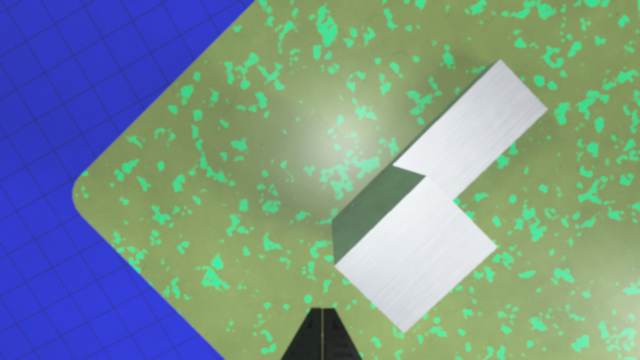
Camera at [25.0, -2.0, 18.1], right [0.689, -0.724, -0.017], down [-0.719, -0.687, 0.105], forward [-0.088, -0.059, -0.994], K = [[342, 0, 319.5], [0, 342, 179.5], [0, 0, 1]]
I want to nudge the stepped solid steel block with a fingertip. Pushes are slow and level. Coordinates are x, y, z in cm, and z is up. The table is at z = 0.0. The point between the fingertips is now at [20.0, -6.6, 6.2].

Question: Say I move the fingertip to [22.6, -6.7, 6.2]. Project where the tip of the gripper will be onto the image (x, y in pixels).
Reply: [374, 282]

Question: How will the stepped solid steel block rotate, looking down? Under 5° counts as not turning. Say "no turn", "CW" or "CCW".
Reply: no turn
